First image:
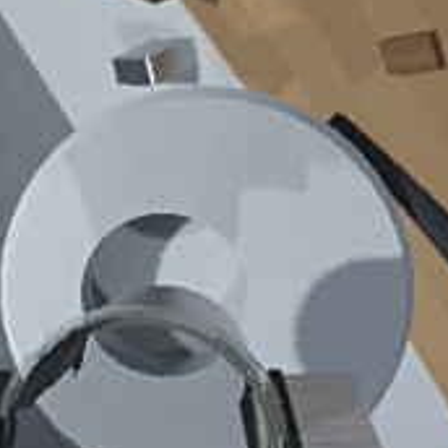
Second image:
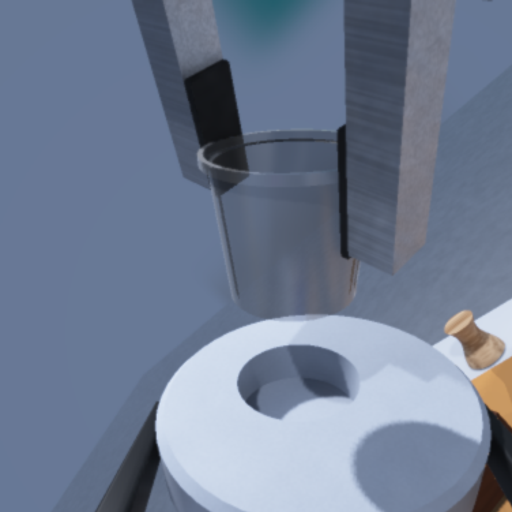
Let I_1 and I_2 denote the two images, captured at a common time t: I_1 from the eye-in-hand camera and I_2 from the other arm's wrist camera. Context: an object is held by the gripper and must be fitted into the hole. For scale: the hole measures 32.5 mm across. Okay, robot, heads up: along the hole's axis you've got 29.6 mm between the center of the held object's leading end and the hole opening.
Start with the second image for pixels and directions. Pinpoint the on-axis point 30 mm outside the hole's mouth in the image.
(297, 276)

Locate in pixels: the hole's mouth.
(298, 379)

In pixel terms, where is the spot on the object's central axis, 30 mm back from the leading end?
(291, 150)

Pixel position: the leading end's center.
(293, 289)

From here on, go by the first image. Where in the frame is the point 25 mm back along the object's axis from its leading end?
(144, 434)

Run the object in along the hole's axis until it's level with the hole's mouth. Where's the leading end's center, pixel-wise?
(177, 321)

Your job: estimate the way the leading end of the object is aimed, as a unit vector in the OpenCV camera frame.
[0.17, -0.22, 0.96]

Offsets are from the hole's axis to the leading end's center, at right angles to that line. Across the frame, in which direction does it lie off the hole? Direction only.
right

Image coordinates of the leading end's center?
(163, 371)

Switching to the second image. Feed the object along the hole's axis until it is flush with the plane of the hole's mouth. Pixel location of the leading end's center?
(294, 392)

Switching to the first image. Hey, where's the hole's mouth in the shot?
(163, 297)

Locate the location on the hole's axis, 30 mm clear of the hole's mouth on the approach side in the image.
(145, 342)

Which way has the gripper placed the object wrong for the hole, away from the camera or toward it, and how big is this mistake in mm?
Away from the camera, 3.7 mm.

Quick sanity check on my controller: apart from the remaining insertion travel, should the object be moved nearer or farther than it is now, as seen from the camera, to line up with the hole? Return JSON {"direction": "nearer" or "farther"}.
{"direction": "nearer"}

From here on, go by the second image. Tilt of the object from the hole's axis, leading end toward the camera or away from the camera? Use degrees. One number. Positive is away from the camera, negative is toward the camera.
0
